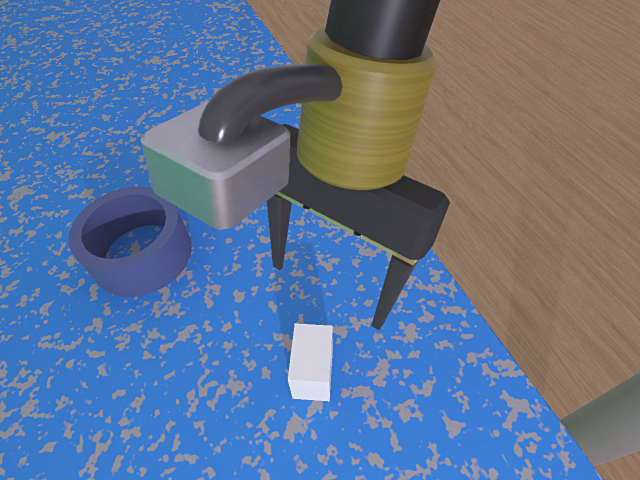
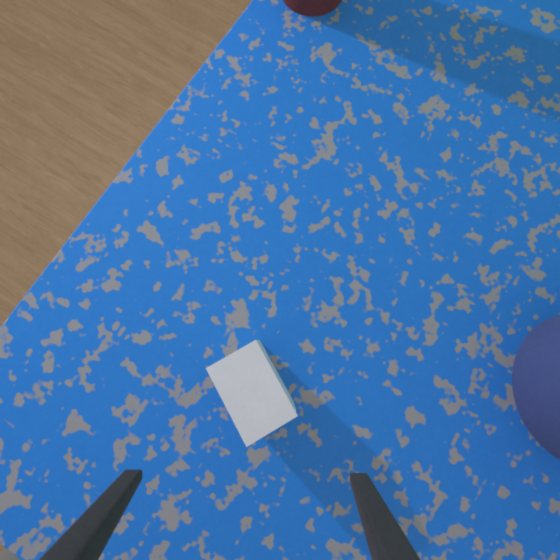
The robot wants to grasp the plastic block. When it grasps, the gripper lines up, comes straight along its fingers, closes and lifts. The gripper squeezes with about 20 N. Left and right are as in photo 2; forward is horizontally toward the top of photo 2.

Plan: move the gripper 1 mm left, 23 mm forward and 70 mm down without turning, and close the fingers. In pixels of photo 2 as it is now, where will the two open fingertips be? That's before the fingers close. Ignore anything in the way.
(189, 386) and (321, 388)

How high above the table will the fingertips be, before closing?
24 mm

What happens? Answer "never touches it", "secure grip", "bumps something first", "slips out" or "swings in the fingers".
secure grip

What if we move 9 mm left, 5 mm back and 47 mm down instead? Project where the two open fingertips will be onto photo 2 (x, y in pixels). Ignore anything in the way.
(160, 449) and (312, 452)

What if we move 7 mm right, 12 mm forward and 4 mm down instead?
(166, 436) and (363, 439)
